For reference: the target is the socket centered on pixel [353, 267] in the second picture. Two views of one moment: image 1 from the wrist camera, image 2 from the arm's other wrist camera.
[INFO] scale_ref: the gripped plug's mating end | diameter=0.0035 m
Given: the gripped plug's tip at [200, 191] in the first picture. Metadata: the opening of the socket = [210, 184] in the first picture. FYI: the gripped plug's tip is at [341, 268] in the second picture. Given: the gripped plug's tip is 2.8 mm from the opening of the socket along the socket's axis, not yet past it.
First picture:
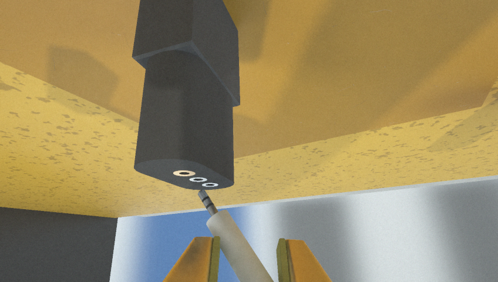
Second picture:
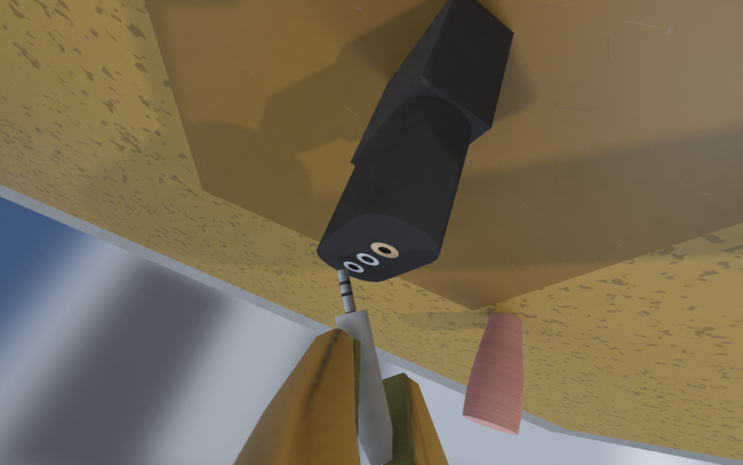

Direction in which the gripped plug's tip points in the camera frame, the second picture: [-0.22, -0.94, 0.24]
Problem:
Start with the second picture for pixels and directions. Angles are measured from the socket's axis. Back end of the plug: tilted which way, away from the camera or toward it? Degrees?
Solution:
Away from the camera, 9°
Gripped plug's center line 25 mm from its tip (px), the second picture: [358, 350]
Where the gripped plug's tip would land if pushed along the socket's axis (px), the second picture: [345, 260]
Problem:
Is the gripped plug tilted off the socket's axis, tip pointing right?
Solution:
No
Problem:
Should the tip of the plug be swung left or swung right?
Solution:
It should be swung right.
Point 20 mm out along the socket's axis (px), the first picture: [209, 233]
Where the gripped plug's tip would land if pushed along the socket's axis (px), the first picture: [200, 185]
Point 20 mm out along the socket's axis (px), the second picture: [330, 325]
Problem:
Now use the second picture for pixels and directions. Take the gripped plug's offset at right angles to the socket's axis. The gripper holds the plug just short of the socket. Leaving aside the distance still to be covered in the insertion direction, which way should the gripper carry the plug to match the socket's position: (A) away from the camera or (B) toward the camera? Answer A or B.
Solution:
A
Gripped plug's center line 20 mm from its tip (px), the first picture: [224, 229]
